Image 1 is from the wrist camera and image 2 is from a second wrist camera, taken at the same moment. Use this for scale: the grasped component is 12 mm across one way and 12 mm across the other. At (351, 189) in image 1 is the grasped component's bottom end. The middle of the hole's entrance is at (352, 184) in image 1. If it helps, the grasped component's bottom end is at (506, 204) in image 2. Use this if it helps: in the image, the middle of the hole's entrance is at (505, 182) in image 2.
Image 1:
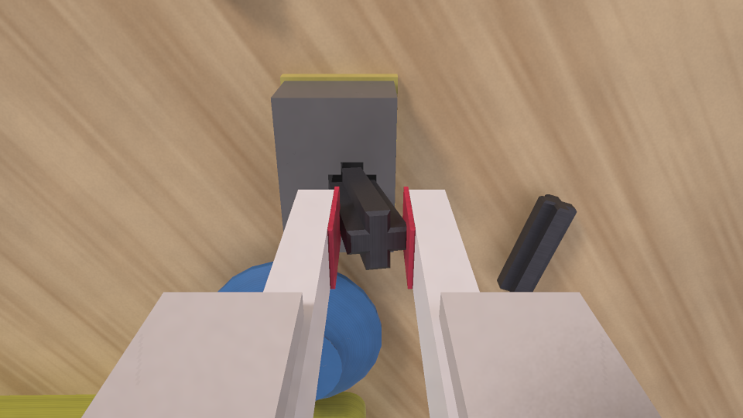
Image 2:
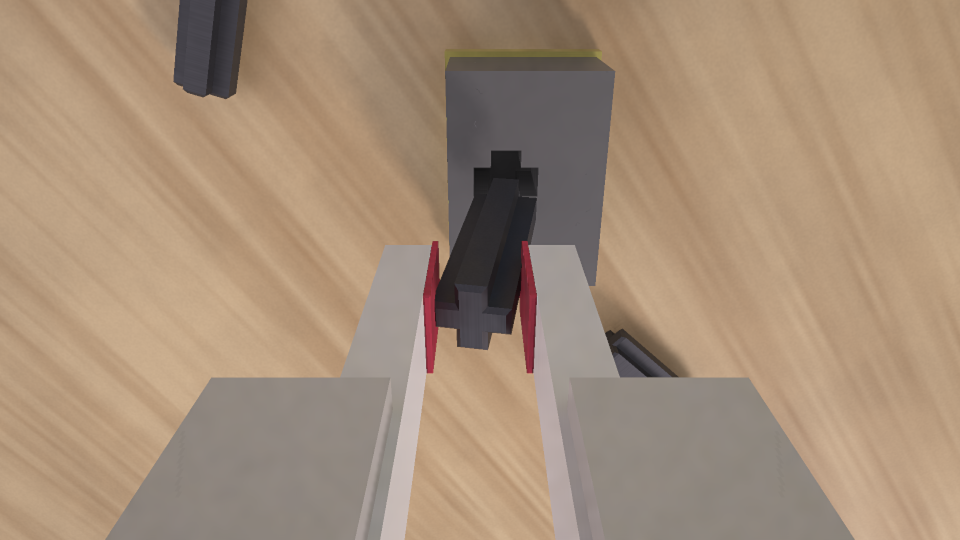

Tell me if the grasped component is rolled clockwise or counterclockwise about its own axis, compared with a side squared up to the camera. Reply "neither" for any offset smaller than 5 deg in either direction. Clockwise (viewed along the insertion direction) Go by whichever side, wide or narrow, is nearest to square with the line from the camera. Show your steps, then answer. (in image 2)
Across its tip, its midline runs from (479, 203) to (532, 206)
Square to the camera, that would run from (480, 197) to (531, 212)
So it's rolled about 14° counterclockwise
Final answer: Counterclockwise
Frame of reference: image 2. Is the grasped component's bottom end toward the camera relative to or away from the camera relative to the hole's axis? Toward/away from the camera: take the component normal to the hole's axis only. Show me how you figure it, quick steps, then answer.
Image 2: tip at (506, 204), hole at (505, 182)
Image 1: tip at (351, 189), hole at (352, 184)
Let g be the gap along the axis, d the offset away from image 2's camera, and s the offset to the right in image 2
s ≈ -0.4 mm
In image 2 it looks 4.4 mm out along the axis: 0.31 g + 0.95 d = 4.4
In image 1 it looks 1.2 mm out along the axis: 0.4 g - 0.89 d + 0.21 s = 1.2
Solving: g = 7.8 mm, d = 2.1 mm
Final answer: Away
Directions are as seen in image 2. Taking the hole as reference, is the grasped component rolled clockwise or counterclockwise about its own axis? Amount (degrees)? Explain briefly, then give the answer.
Across its tip, its midline runs from (479, 203) to (532, 206)
Matched to the hole, that would run from (479, 203) to (532, 206)
So it's rolled about 0°
Final answer: 0 deg
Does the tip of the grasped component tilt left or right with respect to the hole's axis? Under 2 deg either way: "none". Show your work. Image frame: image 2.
Tip at (506, 204)
30 mm back along its center line: (478, 294)
If it were straight, that would be at (513, 272)
The difference has a component of 37.8 px left
At about 6.5 px/mm, that's 37.8 / 6.5 = 5.8 mm
Its back end leans asin(5.8 / 30) = 11° that way, so its tip points right
Final answer: Right
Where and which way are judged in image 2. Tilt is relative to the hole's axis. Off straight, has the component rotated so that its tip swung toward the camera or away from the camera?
Toward the camera
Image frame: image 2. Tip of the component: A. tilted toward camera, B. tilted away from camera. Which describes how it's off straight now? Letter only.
A
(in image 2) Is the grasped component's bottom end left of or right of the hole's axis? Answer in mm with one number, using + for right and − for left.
-0.4
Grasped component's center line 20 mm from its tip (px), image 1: (364, 213)
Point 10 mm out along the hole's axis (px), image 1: (351, 200)
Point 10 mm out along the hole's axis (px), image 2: (507, 198)
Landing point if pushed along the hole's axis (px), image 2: (504, 191)
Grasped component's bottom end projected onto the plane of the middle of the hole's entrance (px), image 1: (352, 177)
